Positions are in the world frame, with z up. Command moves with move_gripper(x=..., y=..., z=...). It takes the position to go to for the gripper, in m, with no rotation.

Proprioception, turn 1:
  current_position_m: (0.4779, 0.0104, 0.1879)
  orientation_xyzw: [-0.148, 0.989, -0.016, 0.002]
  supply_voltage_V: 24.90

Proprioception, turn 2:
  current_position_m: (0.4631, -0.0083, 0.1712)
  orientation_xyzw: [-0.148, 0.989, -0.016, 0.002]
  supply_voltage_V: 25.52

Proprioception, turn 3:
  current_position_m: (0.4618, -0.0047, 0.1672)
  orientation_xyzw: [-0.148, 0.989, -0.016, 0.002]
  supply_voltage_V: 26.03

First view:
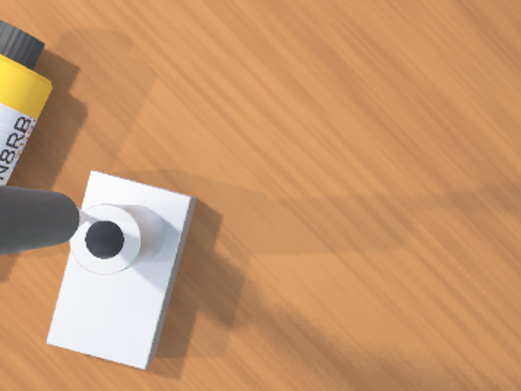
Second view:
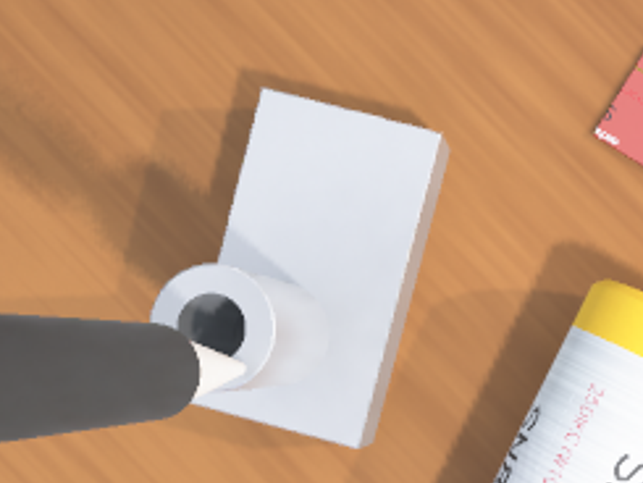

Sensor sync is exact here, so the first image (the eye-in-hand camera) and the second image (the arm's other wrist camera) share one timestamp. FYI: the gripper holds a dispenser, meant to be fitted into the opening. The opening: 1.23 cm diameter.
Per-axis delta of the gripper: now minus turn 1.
(-0.0161, -0.0151, -0.0207)
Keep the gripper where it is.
move_gripper(x=0.4618, y=-0.0047, z=0.1672)
